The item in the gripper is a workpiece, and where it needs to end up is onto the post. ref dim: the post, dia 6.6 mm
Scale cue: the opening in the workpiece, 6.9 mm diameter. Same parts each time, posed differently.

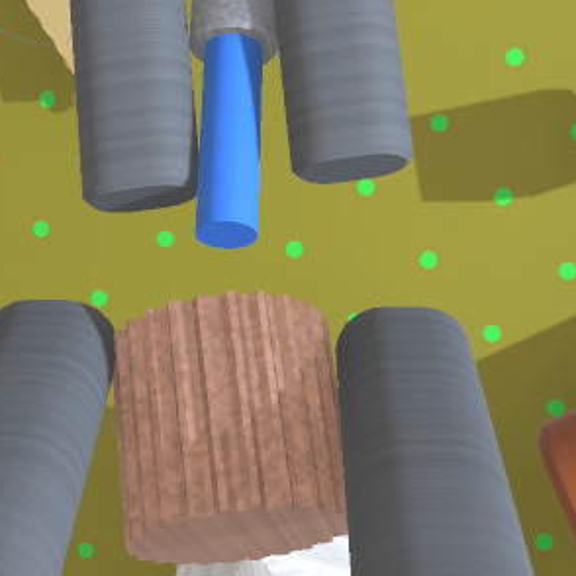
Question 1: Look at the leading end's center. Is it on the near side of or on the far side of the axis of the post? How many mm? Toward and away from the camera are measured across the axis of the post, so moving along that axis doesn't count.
near side, 3.4 mm

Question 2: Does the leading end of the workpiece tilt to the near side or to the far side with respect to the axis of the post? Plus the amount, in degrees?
far side, 1 deg
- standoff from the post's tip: 12.8 mm

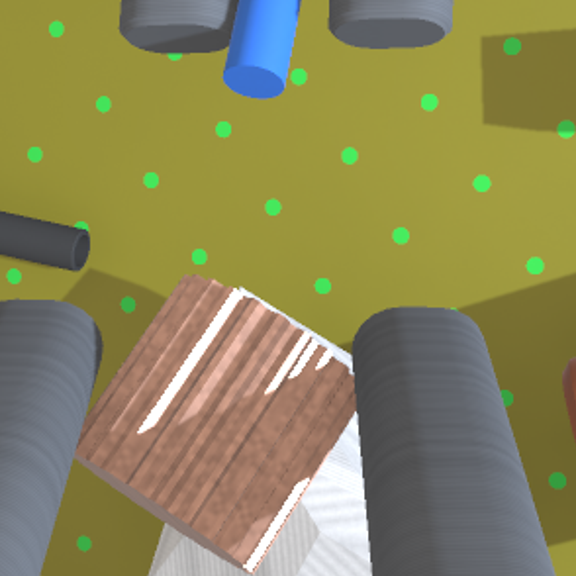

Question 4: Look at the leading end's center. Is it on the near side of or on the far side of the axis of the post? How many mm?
far side, 1.7 mm

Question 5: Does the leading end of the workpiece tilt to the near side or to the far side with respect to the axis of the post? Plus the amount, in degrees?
near side, 7 deg
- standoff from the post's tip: 27.0 mm

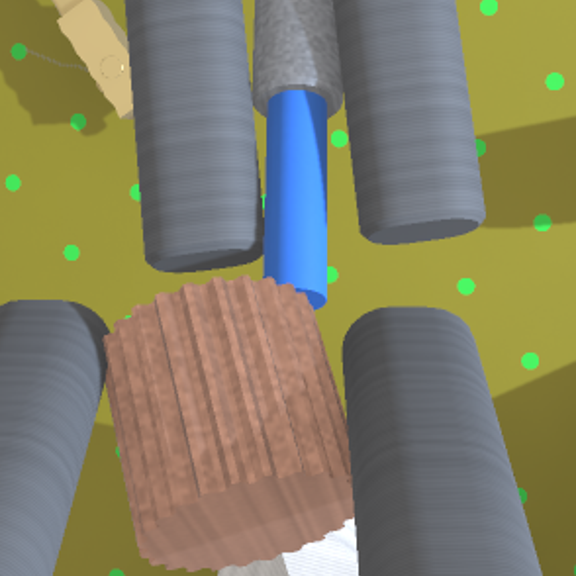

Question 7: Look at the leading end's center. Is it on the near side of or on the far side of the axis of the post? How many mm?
near side, 3.1 mm

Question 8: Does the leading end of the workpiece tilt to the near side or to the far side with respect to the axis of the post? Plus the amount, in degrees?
far side, 8 deg
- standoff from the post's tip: 5.3 mm

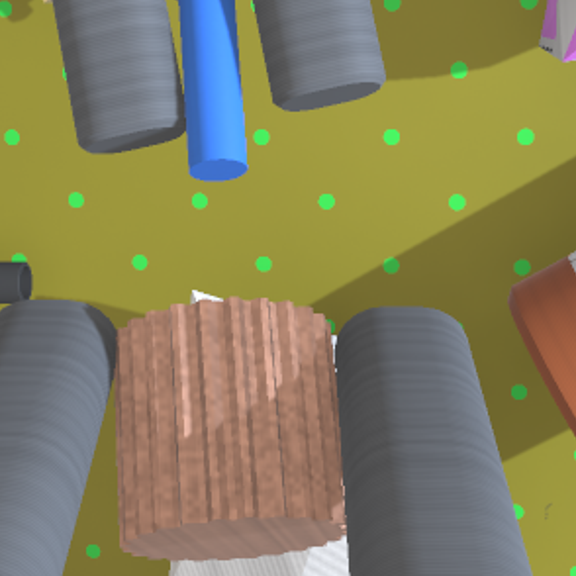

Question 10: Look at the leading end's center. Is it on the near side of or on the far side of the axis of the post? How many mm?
near side, 11.6 mm

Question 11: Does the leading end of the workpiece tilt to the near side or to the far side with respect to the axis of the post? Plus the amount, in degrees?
far side, 4 deg
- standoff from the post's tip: 22.3 mm

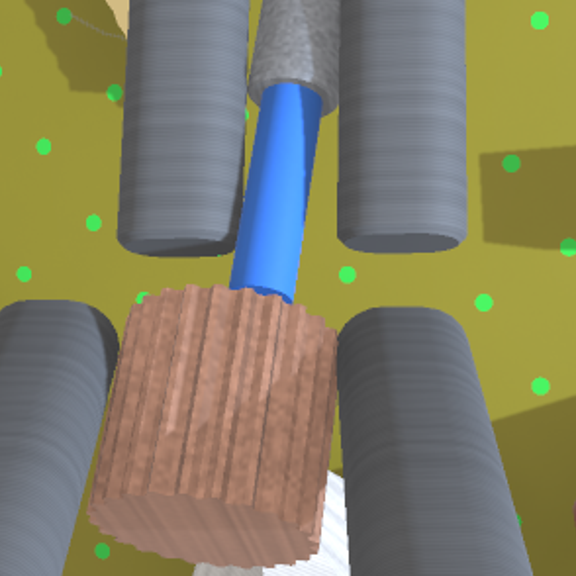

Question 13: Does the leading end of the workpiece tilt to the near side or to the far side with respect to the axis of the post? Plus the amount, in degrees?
far side, 5 deg
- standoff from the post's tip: 4.4 mm

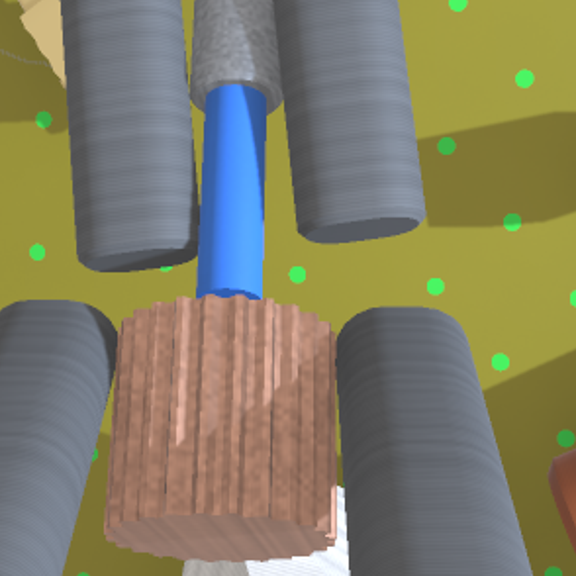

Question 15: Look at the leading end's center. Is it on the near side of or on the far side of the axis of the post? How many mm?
0.0 mm

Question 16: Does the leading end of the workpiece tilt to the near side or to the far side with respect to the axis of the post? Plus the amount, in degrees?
0 deg
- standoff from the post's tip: 3.7 mm

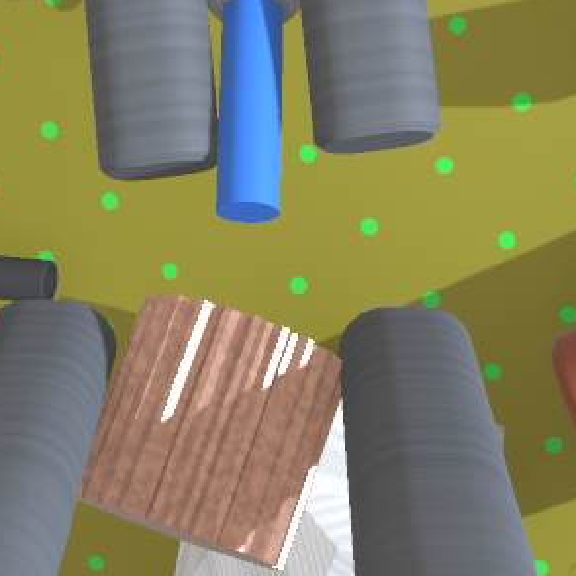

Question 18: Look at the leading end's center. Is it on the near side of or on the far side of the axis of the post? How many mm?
near side, 1.5 mm

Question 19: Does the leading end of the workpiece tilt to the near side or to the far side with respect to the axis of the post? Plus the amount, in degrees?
near side, 2 deg
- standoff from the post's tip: 13.6 mm

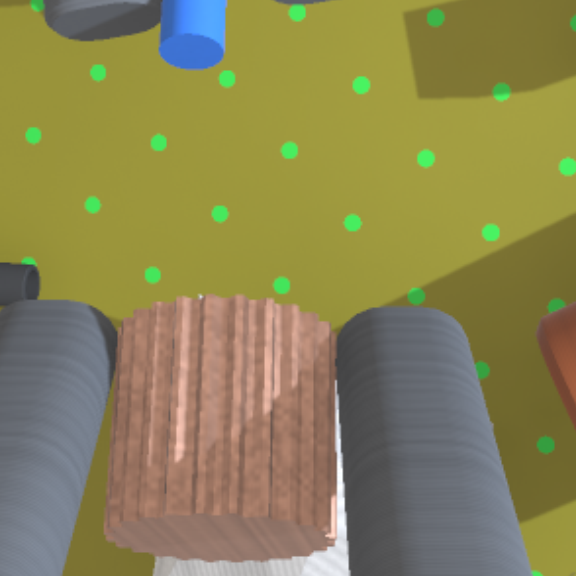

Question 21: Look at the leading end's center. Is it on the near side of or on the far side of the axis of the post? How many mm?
far side, 7.7 mm

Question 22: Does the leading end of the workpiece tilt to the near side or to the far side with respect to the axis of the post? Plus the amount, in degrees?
0 deg
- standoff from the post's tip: 27.9 mm
